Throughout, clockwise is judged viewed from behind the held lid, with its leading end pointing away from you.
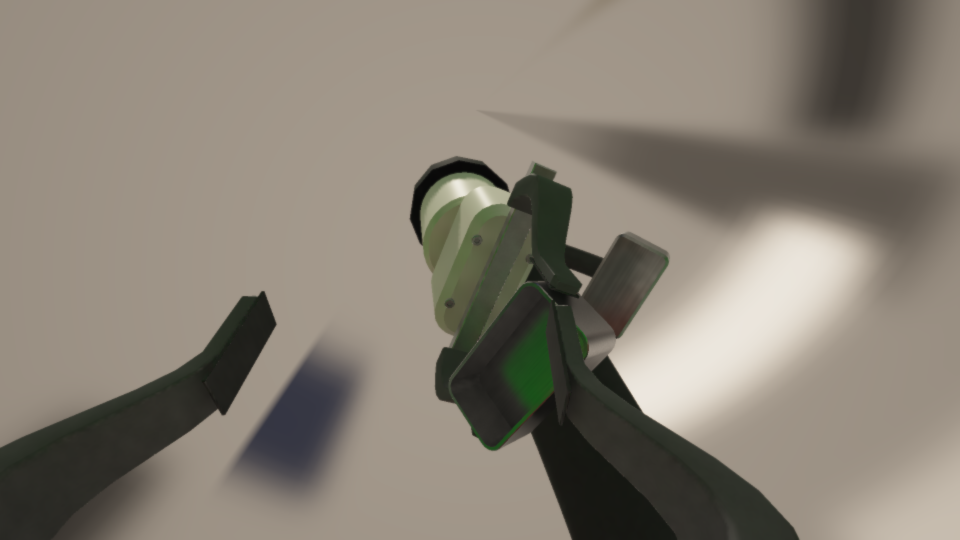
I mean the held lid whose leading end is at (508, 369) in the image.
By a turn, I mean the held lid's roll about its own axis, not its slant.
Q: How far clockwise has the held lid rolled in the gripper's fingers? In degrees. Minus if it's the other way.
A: -12
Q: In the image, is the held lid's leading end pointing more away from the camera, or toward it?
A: Toward
